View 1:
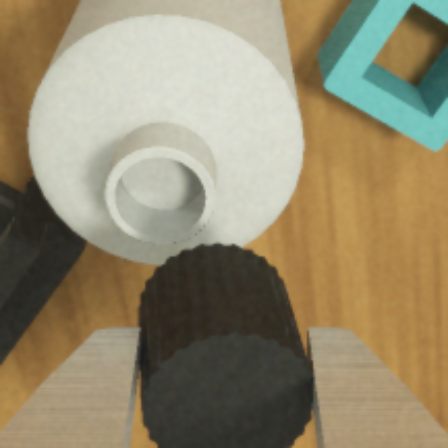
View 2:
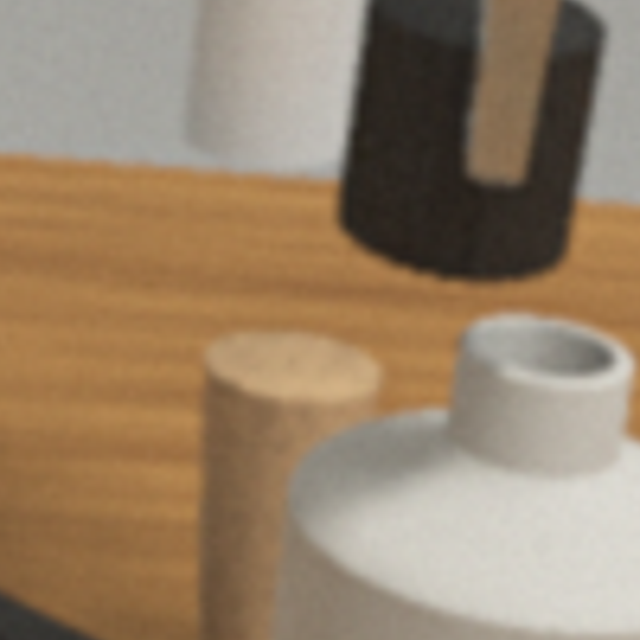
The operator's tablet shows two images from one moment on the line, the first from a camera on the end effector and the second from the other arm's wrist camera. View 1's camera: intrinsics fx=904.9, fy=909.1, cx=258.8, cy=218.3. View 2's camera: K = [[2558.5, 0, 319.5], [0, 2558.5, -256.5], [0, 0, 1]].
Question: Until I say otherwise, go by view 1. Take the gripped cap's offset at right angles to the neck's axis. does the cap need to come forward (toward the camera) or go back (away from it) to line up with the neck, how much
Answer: forward, 10.3 mm

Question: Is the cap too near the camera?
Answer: No

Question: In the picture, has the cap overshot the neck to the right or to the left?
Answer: It has overshot to the right.

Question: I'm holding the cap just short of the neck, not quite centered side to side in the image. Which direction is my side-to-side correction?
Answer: Leftward.

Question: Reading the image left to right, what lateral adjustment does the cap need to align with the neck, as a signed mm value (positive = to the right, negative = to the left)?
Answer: -9.2 mm

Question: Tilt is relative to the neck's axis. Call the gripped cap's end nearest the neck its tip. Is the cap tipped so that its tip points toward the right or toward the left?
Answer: Its tip points toward the left.

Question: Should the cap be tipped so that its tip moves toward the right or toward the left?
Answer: Its tip should move toward the right.

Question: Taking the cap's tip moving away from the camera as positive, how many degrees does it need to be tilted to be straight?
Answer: -2°
